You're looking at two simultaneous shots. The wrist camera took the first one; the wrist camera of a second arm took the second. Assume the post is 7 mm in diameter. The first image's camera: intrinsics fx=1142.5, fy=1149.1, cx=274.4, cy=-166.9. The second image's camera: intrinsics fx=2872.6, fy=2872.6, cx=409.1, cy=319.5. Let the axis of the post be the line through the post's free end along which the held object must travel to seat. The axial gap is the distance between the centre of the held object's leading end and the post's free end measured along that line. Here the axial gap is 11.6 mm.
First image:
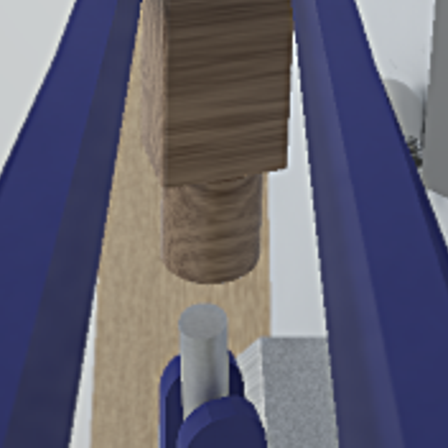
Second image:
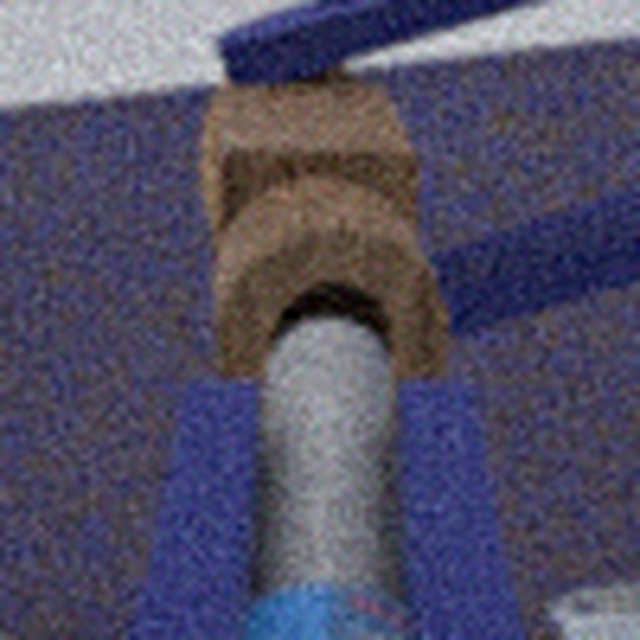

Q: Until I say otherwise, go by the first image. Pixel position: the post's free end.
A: (202, 320)
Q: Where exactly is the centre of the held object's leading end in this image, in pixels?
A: (210, 253)
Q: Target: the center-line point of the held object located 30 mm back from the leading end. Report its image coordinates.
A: (215, 58)
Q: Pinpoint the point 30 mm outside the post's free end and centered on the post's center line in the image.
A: (195, 143)
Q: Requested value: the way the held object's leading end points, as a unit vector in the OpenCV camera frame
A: [-0.04, 0.96, 0.27]
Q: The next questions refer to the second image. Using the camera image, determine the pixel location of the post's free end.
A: (329, 380)
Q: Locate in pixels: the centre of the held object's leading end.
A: (333, 340)
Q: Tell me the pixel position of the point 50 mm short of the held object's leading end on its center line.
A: (297, 186)
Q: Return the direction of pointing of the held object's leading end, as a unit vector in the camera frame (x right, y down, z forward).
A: [0.08, 0.23, -0.97]
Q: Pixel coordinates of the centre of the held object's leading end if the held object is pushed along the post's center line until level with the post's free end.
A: (333, 403)
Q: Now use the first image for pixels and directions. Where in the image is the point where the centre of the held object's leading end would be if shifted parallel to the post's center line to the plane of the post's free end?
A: (212, 319)
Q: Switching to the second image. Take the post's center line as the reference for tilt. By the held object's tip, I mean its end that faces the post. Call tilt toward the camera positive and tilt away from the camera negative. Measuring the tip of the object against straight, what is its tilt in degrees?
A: +4.2°
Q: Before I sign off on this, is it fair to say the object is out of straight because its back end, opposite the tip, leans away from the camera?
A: Yes
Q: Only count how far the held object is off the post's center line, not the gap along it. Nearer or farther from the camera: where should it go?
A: nearer
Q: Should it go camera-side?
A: Yes.
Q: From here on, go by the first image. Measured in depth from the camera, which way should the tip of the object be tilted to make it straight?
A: Away from the camera
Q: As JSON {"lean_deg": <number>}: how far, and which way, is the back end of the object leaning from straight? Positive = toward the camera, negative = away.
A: {"lean_deg": -4.2}
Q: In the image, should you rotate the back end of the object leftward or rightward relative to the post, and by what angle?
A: Leftward, 3.2°
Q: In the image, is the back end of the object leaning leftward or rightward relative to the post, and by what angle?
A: Rightward, 3.2°
